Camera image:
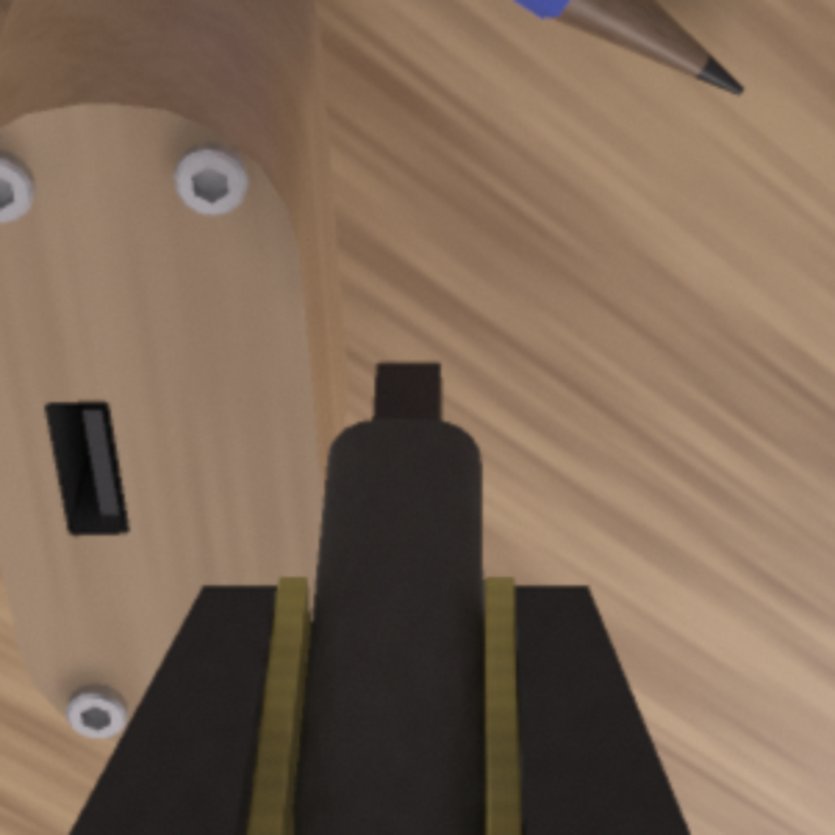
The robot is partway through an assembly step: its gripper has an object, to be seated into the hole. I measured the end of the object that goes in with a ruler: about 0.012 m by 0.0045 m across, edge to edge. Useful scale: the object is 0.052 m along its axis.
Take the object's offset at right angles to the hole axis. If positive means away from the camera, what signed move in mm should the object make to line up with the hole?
+13 mm
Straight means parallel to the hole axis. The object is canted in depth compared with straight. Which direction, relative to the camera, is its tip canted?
Away from the camera
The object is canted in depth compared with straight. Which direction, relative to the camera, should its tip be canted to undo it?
Toward the camera
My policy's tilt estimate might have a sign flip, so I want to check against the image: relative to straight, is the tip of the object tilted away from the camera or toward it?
The tip is tilted away from the camera.
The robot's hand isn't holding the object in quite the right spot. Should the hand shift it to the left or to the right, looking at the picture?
It should shift it to the left.
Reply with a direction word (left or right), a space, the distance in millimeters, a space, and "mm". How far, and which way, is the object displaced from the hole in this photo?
right 23 mm
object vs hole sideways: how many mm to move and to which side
23 mm, left
